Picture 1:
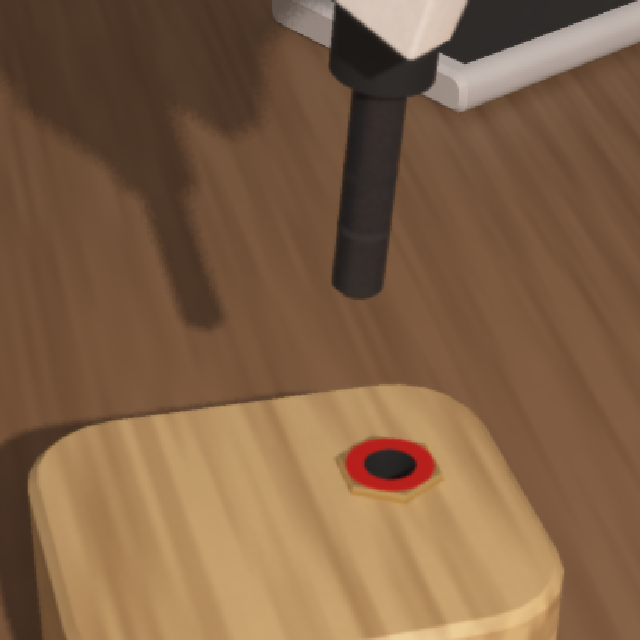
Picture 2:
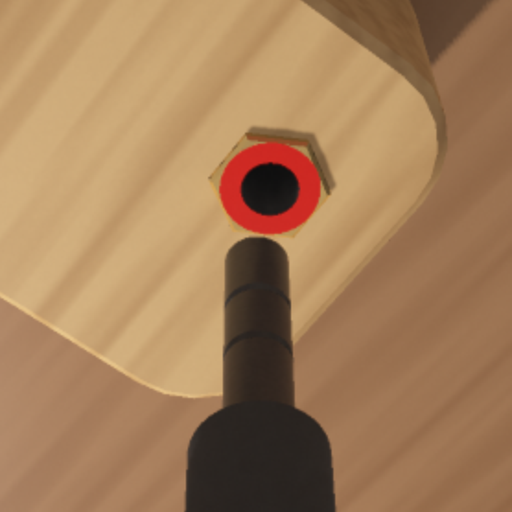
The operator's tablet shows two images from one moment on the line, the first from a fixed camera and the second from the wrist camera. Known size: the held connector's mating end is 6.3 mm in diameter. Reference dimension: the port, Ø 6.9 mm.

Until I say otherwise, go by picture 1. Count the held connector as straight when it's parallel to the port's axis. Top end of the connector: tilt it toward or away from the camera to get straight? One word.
away
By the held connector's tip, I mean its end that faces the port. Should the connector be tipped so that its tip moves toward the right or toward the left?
Its tip should move toward the right.
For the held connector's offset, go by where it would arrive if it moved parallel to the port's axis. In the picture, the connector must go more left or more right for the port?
More right
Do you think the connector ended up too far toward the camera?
No
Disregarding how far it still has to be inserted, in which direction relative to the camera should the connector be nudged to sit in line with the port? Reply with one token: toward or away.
toward
